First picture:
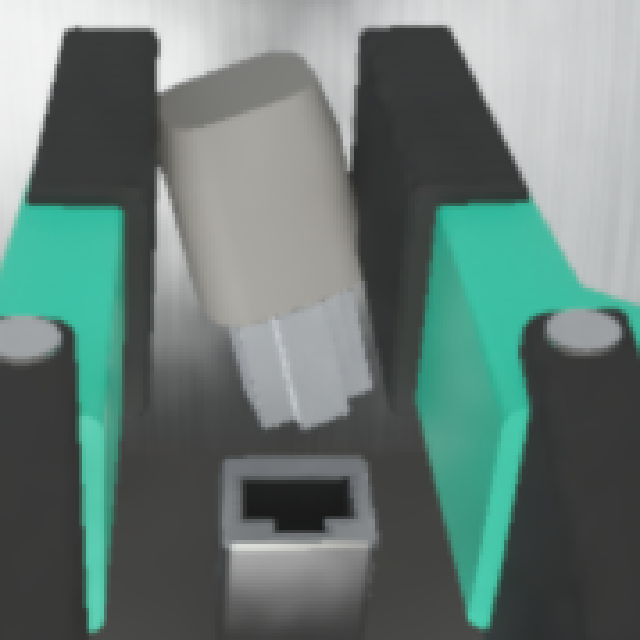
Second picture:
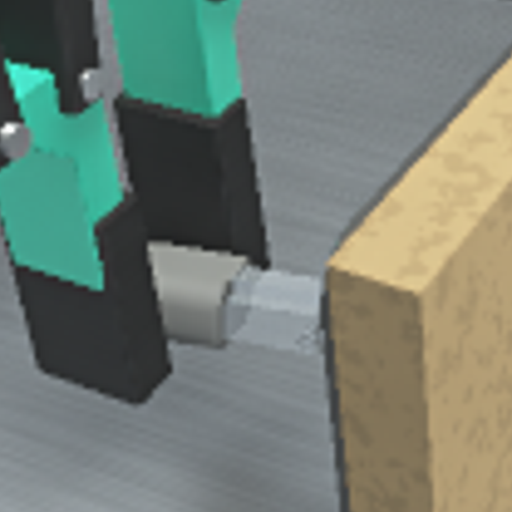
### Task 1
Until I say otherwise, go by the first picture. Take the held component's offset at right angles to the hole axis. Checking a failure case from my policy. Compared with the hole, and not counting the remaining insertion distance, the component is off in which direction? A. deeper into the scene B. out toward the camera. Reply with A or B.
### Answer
B
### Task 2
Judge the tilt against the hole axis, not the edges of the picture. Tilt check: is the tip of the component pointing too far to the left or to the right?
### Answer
right
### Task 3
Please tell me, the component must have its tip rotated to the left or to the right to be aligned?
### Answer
To the left.
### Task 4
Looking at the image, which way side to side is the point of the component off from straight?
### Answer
Right
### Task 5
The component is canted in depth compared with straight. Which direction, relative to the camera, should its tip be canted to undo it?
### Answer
Toward the camera
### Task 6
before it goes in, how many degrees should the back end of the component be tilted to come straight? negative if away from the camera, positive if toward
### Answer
-4°
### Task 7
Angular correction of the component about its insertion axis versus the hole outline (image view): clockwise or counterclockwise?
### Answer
clockwise
